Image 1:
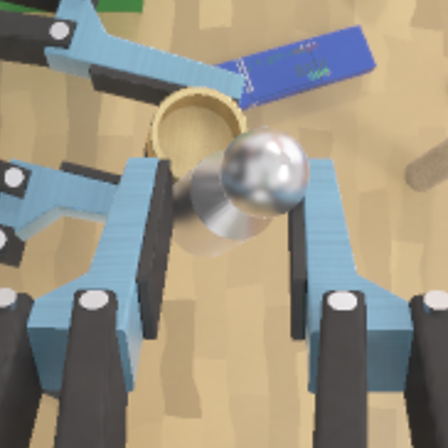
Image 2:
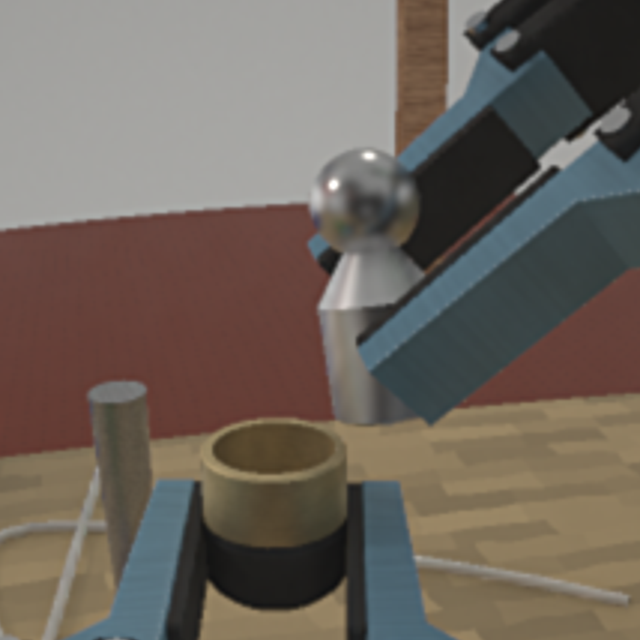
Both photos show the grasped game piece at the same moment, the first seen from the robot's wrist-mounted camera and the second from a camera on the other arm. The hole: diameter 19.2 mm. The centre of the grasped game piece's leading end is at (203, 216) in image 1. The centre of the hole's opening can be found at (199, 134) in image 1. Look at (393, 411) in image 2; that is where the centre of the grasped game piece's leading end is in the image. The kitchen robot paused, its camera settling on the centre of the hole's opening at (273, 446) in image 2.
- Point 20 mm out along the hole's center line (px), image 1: (211, 109)
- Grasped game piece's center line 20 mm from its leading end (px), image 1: (238, 191)
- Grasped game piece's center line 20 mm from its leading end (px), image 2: (376, 285)
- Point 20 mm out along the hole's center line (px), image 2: (271, 322)
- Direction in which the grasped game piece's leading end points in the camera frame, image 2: [0.15, 0.94, 0.30]
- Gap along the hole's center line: 4 mm
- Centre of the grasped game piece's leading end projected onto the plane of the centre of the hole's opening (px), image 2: (393, 433)
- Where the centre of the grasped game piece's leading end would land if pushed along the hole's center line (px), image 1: (201, 218)
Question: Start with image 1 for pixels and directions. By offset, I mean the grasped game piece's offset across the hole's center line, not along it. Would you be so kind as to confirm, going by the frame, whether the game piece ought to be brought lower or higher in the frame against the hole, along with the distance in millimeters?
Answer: Higher, 19 mm
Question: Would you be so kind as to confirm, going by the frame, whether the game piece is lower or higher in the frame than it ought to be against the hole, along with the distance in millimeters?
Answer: Lower, 19 mm
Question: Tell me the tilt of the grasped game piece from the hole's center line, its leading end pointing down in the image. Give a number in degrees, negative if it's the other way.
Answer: 6
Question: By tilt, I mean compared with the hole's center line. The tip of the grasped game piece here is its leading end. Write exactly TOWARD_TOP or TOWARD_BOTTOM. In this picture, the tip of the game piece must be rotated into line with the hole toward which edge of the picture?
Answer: TOWARD_TOP
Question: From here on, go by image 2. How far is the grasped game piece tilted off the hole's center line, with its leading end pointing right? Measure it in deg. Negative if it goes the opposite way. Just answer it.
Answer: 9
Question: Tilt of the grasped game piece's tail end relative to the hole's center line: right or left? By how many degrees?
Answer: 9° left
